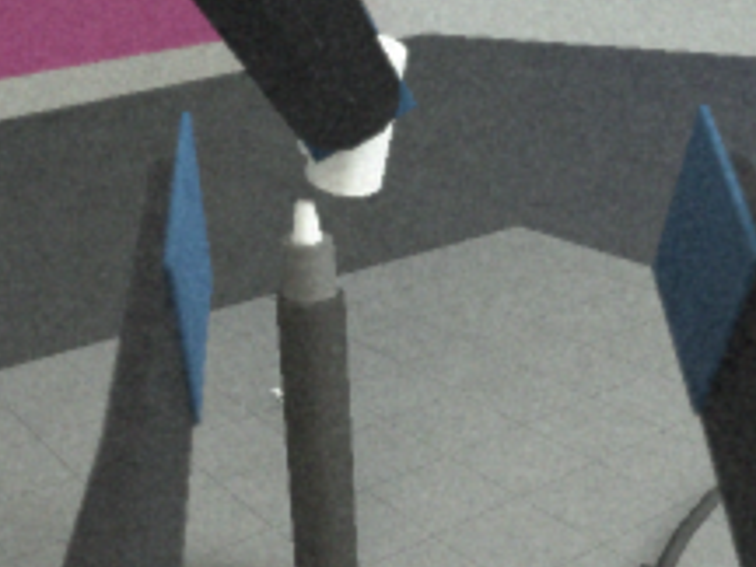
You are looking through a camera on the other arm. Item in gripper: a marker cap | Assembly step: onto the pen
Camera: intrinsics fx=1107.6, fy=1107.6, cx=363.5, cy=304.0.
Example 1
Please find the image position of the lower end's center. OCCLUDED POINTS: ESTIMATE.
[343, 179]

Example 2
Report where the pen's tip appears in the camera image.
[304, 203]

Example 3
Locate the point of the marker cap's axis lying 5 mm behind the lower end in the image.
[347, 157]

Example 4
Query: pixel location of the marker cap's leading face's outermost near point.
[343, 196]

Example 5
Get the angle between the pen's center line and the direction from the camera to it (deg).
74 deg

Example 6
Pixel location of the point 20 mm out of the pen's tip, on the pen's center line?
[298, 105]

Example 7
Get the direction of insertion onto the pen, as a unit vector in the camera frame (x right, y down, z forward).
[0.04, 0.93, 0.36]

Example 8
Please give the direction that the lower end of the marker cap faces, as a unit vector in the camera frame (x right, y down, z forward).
[-0.17, 0.84, 0.52]

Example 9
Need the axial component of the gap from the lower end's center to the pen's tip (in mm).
4 mm

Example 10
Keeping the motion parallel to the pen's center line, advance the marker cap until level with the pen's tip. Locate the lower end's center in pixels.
[343, 196]

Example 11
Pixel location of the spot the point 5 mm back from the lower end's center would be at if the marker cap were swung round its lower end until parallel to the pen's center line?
[341, 155]

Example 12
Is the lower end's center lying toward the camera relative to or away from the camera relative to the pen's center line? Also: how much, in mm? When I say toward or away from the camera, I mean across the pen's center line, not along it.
Can't tell exactly from this view: probably between 4 mm toward and 8 mm away. I'd look again from closer, or from another side.

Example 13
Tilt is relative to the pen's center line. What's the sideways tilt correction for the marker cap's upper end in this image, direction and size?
Left, 11°

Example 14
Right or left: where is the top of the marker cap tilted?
right

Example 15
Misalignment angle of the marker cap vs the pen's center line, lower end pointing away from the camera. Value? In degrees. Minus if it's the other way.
11
